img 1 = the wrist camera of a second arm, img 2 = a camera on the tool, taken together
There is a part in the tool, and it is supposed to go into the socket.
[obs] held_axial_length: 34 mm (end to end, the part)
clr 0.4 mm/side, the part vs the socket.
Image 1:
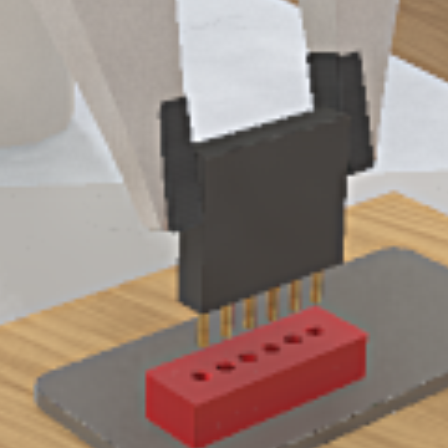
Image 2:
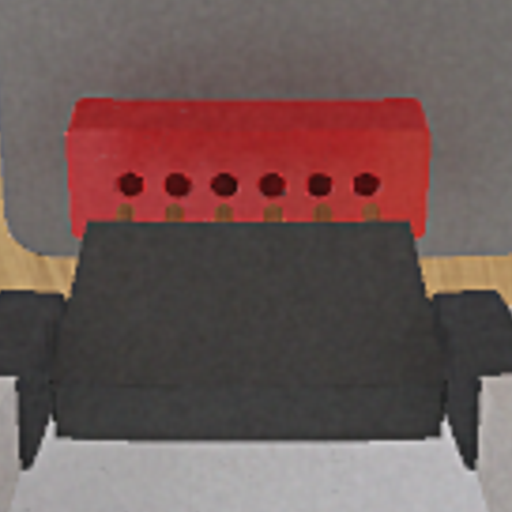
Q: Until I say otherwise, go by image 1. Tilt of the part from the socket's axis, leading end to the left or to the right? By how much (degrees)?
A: 0°
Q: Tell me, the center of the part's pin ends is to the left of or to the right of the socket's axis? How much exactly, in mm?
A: 0.0 mm
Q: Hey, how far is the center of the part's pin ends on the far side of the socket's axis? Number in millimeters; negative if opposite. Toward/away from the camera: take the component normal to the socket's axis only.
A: 0.0
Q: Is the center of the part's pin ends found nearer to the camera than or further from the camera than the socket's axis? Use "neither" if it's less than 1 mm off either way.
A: neither
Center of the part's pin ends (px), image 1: (260, 322)
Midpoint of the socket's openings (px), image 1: (259, 352)
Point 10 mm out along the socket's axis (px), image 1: (261, 298)
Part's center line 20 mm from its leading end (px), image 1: (265, 211)
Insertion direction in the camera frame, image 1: [-0.03, 0.97, 0.25]
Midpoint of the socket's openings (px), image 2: (248, 187)
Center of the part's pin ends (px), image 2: (248, 212)
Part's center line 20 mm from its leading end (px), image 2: (248, 319)
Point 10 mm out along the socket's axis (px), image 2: (248, 233)
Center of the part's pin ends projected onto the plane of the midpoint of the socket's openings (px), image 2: (248, 187)
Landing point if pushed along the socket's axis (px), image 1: (259, 352)
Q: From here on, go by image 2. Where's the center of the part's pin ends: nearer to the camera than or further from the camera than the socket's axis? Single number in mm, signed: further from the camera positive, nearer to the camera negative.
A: 0.0
